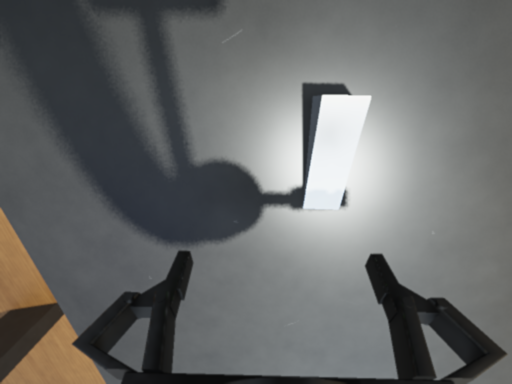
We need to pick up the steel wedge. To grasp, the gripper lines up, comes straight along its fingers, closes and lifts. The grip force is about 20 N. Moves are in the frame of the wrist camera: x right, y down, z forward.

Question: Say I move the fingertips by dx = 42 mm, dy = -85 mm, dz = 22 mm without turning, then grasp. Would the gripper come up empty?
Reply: No.

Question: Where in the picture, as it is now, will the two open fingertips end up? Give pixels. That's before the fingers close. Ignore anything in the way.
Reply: [265, 116] and [417, 117]

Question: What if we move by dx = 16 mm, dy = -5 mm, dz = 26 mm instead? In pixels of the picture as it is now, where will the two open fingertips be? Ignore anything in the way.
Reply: [226, 239] and [374, 241]

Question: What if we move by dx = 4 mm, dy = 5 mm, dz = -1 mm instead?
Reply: [199, 266] and [375, 269]

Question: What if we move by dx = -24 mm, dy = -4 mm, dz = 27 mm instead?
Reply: [165, 239] and [312, 241]

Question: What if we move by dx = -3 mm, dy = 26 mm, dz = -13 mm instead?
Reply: [179, 315] and [373, 319]

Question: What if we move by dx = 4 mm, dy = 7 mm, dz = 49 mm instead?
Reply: [213, 249] and [342, 251]

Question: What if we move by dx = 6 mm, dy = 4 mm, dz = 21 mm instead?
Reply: [209, 254] and [361, 257]

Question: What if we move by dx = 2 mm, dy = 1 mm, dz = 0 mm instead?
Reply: [196, 258] and [371, 260]
